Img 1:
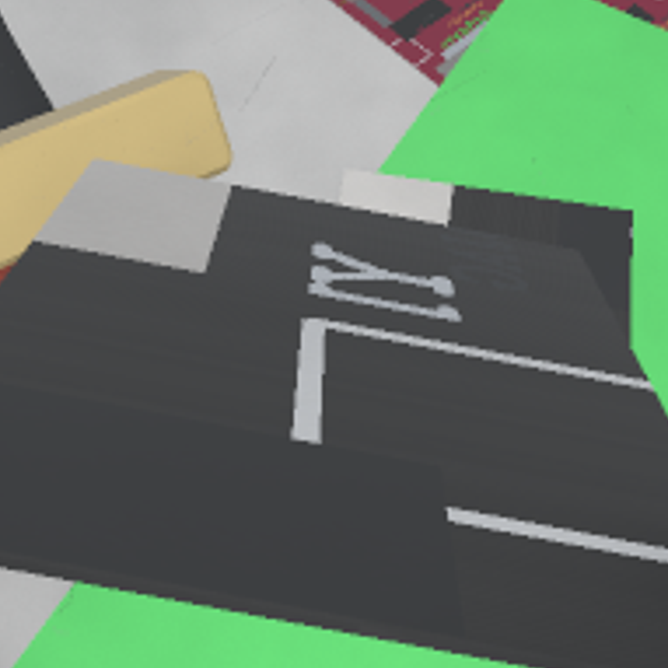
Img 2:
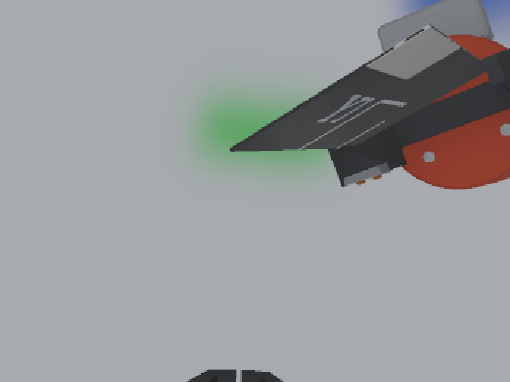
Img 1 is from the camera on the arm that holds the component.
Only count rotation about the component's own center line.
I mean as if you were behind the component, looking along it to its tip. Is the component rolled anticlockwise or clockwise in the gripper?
Clockwise
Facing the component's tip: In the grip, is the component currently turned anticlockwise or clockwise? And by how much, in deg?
8.4° anticlockwise
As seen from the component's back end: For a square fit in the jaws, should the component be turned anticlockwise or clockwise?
Anticlockwise
